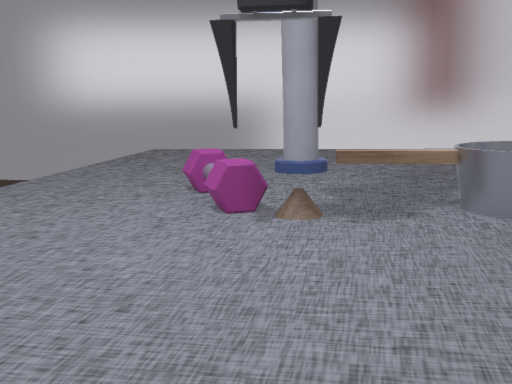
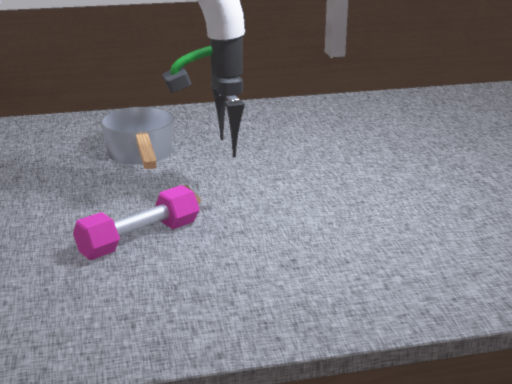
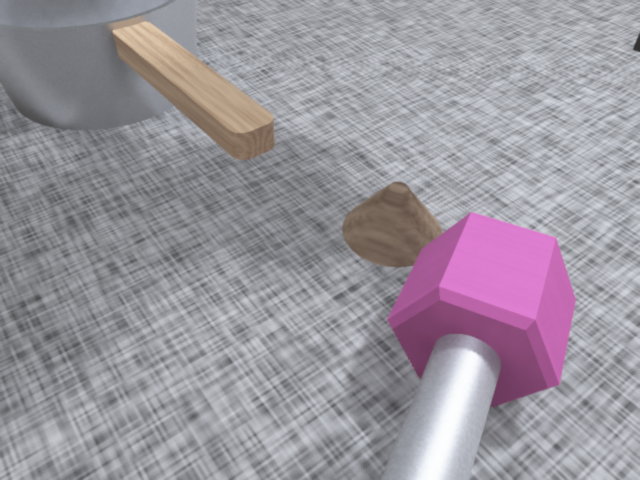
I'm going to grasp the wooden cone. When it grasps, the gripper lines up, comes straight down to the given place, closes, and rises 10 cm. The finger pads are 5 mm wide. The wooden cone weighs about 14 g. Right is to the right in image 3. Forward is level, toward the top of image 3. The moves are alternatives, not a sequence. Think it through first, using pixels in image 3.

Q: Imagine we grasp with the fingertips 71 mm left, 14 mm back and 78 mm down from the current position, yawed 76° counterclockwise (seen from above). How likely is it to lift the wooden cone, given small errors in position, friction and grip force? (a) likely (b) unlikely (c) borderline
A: Open fingertips: (317, 199) and (437, 159)
Their height above the table: 18 mm
Way in: clear.
Between the pads: nothing. They close 6 mm to the side of it.
Answer: b

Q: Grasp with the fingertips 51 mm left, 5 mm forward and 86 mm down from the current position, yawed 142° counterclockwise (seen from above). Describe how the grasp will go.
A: Open fingertips: (400, 130) and (425, 211)
Their height above the table: 10 mm
Way in: a finger hits the wooden cone at (424, 208).
Answer: A finger hits the wooden cone on the way in.
